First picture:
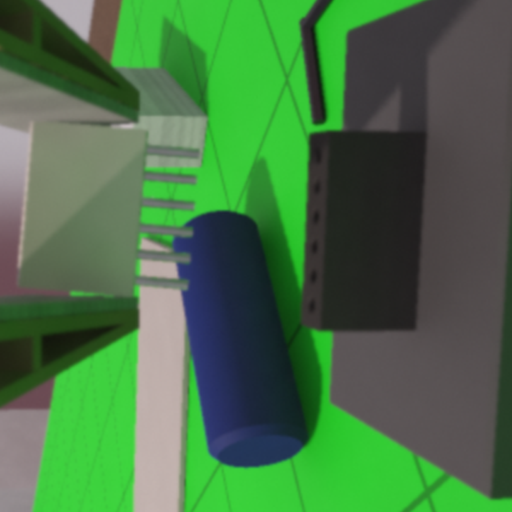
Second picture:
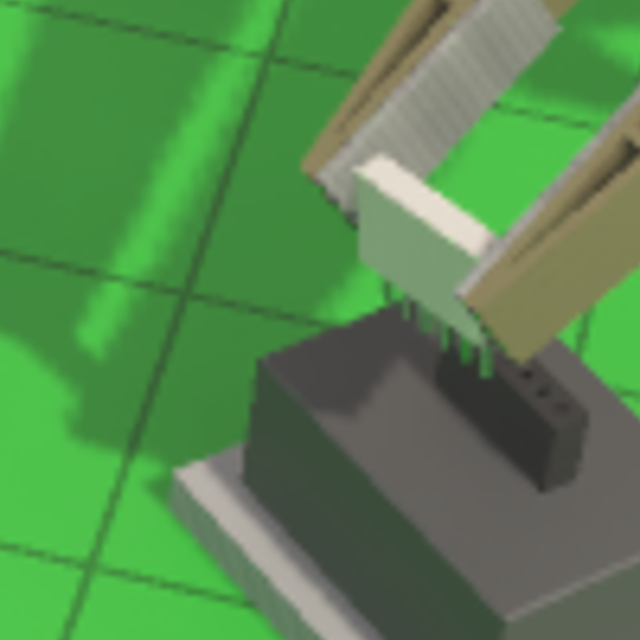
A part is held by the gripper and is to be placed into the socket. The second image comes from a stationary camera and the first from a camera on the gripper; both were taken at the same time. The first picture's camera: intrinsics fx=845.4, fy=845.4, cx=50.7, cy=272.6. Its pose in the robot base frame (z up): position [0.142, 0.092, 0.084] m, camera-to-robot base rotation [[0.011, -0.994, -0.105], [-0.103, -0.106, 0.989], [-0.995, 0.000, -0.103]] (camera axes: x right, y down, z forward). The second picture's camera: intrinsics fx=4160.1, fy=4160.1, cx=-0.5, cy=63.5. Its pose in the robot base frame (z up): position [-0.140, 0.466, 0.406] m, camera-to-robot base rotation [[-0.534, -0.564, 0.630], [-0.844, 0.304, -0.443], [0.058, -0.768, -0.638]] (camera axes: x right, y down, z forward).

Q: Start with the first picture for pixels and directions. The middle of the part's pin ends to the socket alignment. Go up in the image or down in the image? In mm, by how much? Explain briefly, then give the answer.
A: Leading end at (193, 219), socket at (314, 230)
Gap along the axis ≈ 10.8 mm
Pushed straight in, it lands at (271, 219)
Its miss has a component of 10.8 px up in the image
Scale that way ≈ 7.95 px/mm
Offset = 10.8 / 7.95 = 1.4 mm
Final answer: 1.4 mm down

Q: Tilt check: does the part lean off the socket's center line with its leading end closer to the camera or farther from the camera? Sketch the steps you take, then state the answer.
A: If it were straight, the part would be seen about 75° from end-on
It's seen about 83° from end-on
Its back end leans 83 - 75 = 8° farther from the camera, so its leading end points closer to the camera
Final answer: Closer

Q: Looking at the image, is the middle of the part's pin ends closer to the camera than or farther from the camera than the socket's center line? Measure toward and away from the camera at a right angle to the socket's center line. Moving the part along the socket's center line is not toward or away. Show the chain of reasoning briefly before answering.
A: The first picture: leading end at (193, 219), socket at (314, 230)
The second picture: leading end at (436, 337), socket at (517, 365)
Let g be the gap along the axis, d the offset away from the first picture's camera, and s the offset downward in the first picture
s ≈ -1.4 mm
In the first picture it looks 15.4 mm out along the axis: 0.92 g + 0.39 d = 15.4
In the second picture it looks 1.4 mm out along the axis: 0.73 g - 0.5 d - 0.46 s = 1.4
Solving: g = 10.7 mm, d = 14.2 mm
Final answer: Farther

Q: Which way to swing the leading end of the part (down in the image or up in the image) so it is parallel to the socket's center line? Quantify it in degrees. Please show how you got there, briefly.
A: Leading end at (193, 219)
20 mm back along its center line: (43, 206)
If it were straight, that would be at (43, 218)
The difference has a component of 11.9 px up in the image
At about 7.58 px/mm, that's 11.9 / 7.58 = 1.6 mm
Its back end leans asin(1.6 / 20) = 5° that way, so its leading end points down in the image
Final answer: 5° up

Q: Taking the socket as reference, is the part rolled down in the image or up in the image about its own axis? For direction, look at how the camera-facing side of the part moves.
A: Up
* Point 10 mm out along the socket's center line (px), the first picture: (231, 230)
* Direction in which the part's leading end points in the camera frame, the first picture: [1.00, 0.09, -0.04]
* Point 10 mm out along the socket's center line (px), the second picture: (528, 307)
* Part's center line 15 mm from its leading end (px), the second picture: (431, 249)
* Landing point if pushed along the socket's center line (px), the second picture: (425, 399)
